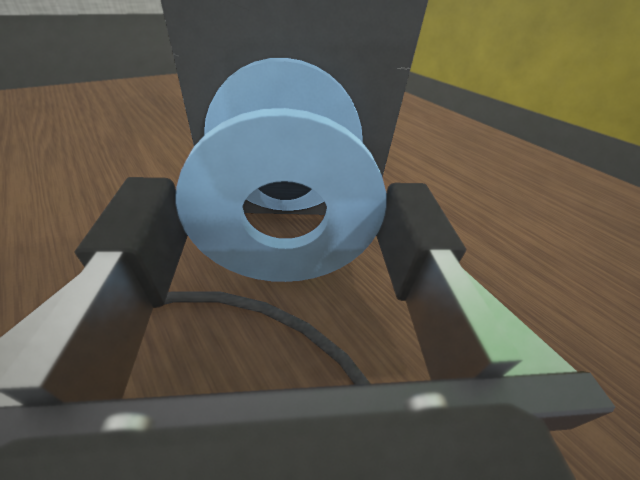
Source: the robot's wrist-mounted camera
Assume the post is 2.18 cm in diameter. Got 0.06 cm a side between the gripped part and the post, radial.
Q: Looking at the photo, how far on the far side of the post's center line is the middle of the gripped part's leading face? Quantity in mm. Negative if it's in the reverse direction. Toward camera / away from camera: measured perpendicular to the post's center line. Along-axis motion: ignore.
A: 1.7
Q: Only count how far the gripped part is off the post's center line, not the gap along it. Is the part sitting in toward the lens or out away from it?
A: out
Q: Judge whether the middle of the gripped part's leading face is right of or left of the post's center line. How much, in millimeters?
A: right, 0.7 mm
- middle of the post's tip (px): (284, 171)
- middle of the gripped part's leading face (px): (285, 208)
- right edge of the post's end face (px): (319, 173)
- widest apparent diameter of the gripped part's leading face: 201 px
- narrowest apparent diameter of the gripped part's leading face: 163 px
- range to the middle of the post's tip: 9.4 cm
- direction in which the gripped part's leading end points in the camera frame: [-0.09, -0.69, 0.72]
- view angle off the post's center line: 31°
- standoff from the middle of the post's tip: 16.4 mm
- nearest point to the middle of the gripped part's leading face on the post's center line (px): (283, 203)
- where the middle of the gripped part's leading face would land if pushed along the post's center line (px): (286, 176)
